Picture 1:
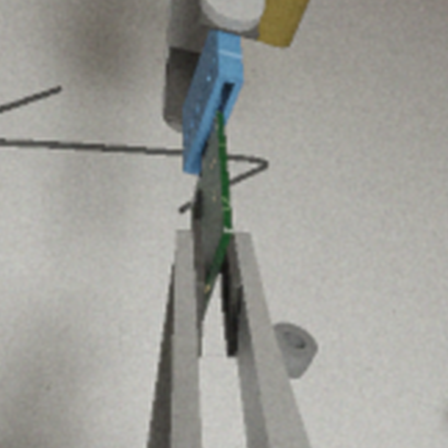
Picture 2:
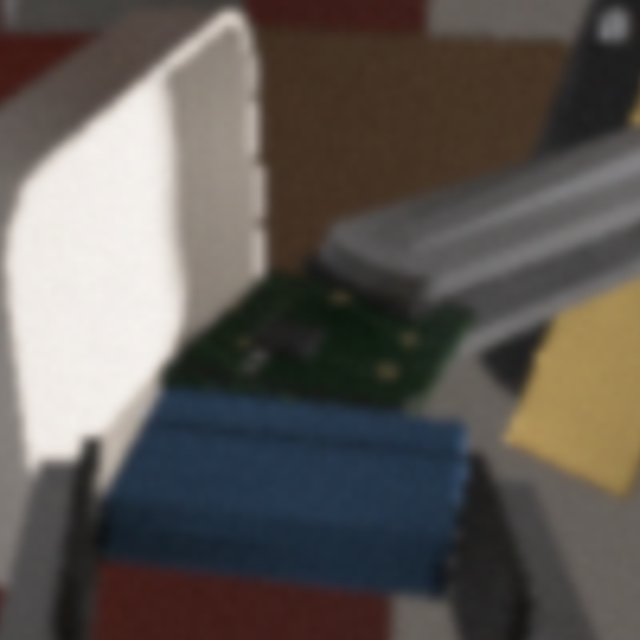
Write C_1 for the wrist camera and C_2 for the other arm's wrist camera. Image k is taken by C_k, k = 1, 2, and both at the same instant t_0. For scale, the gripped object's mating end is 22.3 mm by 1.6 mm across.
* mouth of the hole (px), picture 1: [211, 128]
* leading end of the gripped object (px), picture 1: [206, 160]
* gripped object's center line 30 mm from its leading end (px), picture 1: [210, 254]
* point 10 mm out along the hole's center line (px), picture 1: [213, 160]
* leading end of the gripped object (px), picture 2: [278, 404]
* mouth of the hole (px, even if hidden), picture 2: [310, 433]
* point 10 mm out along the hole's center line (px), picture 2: [323, 391]
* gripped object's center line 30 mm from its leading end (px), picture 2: [355, 313]
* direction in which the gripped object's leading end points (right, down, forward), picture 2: [-0.26, 0.35, -0.90]
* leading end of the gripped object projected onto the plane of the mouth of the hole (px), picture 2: [268, 431]
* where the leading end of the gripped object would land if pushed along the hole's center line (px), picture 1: [205, 141]
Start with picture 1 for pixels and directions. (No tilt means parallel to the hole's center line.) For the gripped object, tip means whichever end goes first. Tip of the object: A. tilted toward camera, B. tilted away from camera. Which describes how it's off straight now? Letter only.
B
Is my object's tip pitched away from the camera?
Yes.
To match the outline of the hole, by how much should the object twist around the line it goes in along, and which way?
Clockwise, 3°.
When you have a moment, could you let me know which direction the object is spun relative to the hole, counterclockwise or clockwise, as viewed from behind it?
Counterclockwise
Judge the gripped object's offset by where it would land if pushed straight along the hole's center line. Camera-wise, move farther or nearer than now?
Nearer
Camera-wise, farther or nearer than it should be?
Farther
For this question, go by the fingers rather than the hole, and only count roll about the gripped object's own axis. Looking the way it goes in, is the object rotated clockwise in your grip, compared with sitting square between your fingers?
Yes
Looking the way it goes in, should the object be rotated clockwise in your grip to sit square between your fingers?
No
